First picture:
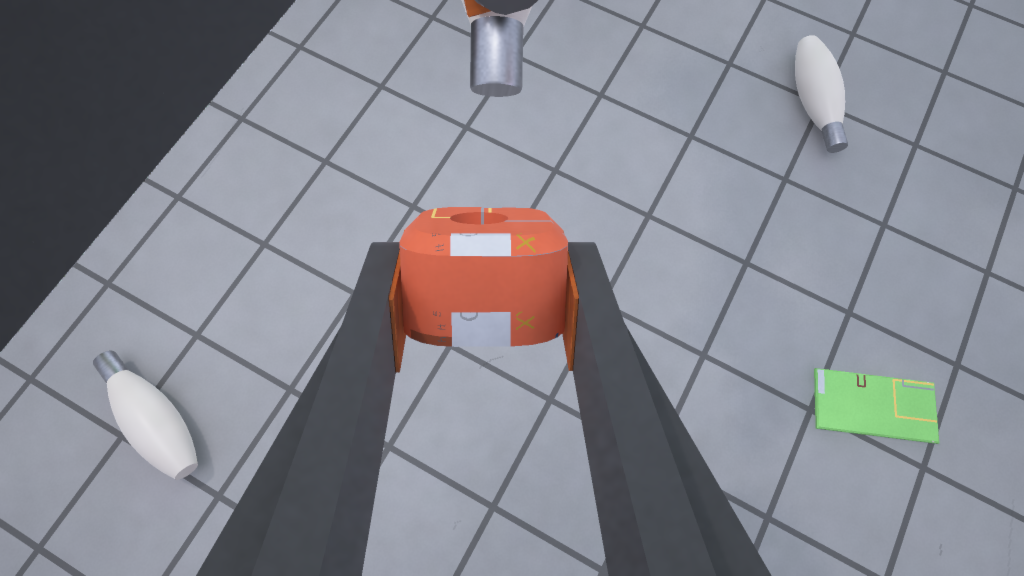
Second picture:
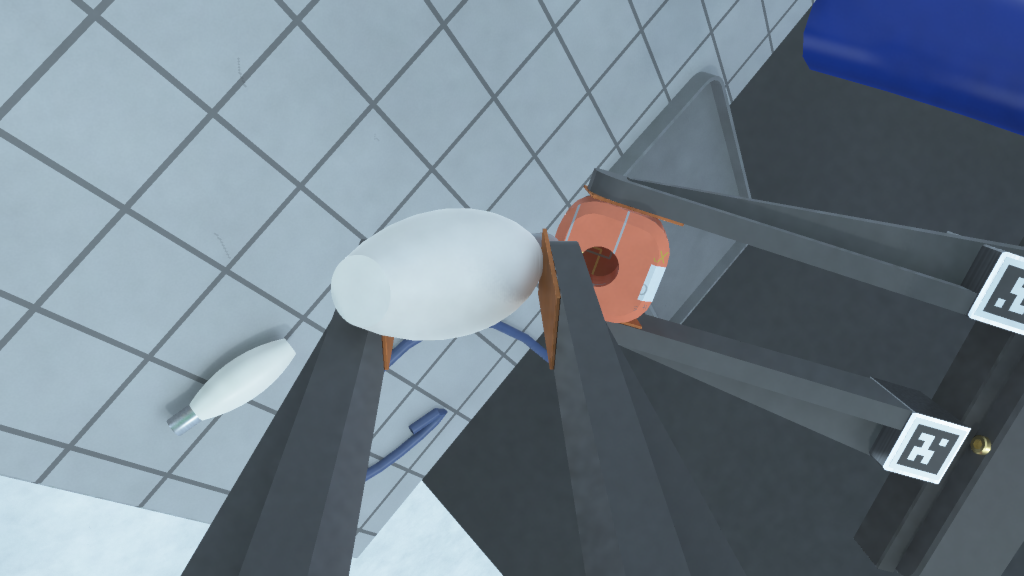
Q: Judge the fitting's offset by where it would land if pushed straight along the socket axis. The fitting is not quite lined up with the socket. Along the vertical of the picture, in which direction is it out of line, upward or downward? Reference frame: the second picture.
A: Upward
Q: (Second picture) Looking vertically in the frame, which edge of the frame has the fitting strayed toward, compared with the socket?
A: The top edge
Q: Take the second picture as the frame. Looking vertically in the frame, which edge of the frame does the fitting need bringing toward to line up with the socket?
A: The bottom edge
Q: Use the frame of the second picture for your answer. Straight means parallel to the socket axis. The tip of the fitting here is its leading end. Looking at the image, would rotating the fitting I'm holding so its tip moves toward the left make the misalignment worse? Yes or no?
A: No
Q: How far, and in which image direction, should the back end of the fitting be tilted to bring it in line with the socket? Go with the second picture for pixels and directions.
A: 15° to the right
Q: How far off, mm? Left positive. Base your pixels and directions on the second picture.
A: 9.9 mm
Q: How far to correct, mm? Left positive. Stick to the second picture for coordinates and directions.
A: -9.9 mm
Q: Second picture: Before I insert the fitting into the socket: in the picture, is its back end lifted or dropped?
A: Lifted
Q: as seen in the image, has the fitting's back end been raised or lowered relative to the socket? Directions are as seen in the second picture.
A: it's been raised.
